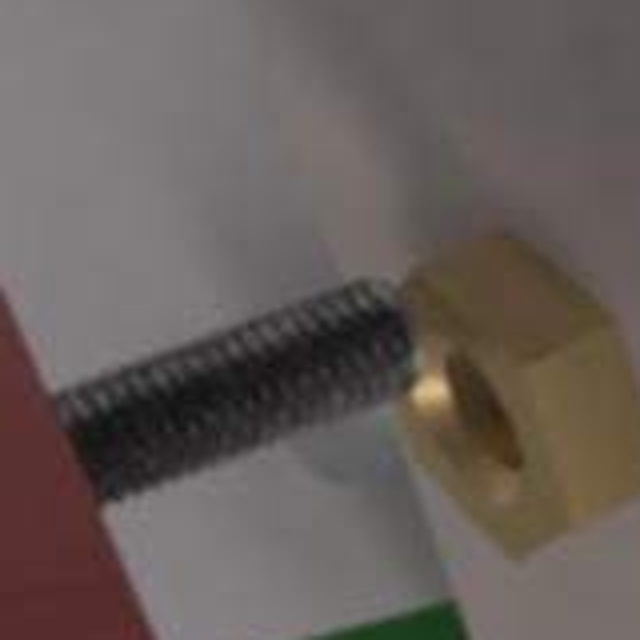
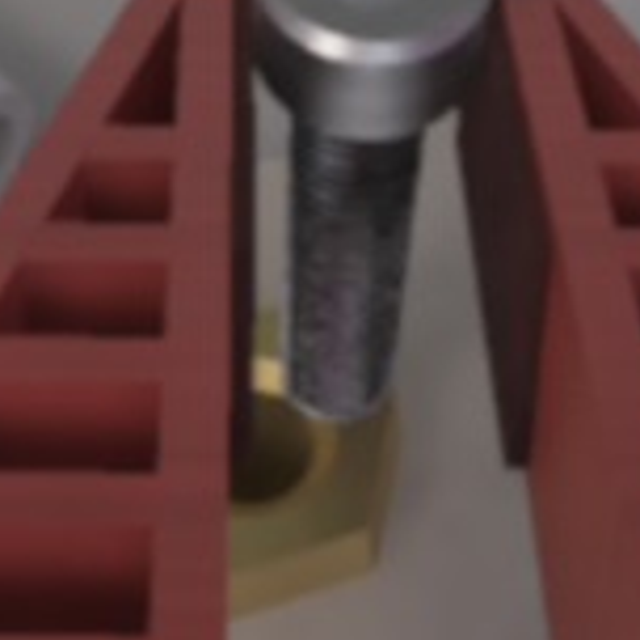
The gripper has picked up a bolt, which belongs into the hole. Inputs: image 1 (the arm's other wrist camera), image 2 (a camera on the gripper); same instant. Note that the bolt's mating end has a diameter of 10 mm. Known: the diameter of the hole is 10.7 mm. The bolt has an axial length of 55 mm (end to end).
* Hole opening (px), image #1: (464, 419)
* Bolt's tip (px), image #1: (390, 333)
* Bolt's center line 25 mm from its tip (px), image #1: (104, 439)
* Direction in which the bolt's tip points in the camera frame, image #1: [0.92, -0.33, 0.20]
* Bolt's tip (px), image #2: (335, 371)
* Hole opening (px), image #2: (251, 435)
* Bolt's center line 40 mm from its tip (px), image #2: (361, 92)
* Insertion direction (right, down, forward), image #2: [0.13, 0.63, 0.76]
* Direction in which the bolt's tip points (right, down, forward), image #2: [-0.01, 0.63, 0.78]
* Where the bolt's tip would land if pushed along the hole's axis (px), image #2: (337, 386)
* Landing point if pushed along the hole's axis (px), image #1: (418, 320)

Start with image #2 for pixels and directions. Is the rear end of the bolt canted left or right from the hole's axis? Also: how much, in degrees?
Right, 7 degrees

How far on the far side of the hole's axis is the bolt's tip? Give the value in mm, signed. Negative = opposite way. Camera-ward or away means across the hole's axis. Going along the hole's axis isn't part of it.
2.8

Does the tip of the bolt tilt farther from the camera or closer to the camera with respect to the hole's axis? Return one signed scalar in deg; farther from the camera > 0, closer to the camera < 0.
2

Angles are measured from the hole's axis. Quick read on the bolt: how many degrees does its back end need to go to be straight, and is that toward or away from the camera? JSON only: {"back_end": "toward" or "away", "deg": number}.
{"back_end": "away", "deg": 2}
